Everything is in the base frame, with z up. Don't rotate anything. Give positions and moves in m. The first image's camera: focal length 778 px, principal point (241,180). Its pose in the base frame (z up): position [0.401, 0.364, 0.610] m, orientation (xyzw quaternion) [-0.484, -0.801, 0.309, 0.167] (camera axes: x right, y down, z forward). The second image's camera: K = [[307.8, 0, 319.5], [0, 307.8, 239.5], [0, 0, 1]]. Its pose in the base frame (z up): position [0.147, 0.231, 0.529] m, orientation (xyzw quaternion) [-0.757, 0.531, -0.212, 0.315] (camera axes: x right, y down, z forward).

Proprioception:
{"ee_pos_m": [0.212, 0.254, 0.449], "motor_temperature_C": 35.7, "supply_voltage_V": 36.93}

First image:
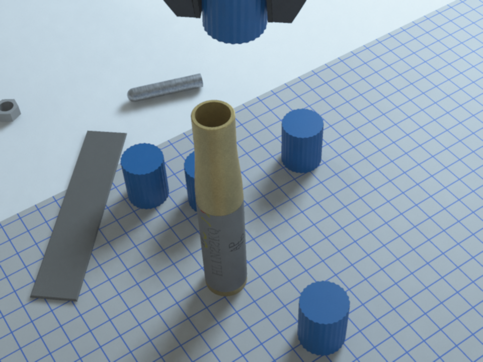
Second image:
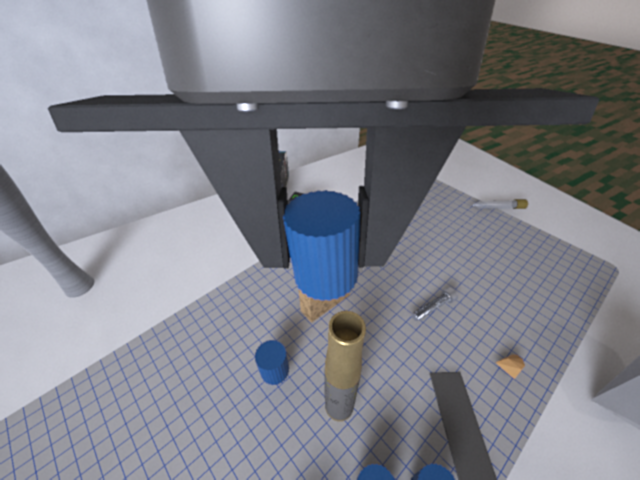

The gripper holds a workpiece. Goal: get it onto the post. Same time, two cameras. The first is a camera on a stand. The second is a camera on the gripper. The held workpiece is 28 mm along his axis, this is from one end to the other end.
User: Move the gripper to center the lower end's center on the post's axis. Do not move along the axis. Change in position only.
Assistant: [0.006, -0.008, 0.000]

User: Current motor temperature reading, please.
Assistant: 35.7 C
